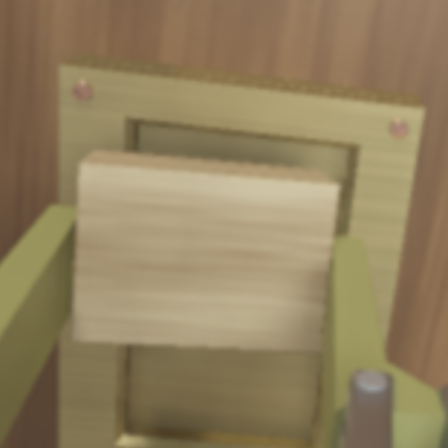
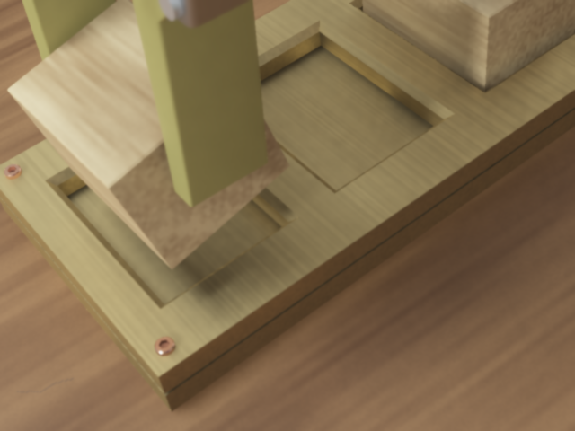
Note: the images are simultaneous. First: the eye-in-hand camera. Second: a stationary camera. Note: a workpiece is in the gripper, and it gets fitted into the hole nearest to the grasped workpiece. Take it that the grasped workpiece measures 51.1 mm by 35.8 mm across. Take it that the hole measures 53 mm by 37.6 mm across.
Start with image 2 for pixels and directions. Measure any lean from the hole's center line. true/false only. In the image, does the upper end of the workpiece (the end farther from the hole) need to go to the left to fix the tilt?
false
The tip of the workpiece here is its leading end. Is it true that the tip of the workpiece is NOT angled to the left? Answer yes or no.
yes
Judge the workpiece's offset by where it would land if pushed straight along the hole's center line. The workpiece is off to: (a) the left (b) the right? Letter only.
b
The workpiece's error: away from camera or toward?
Toward the camera.
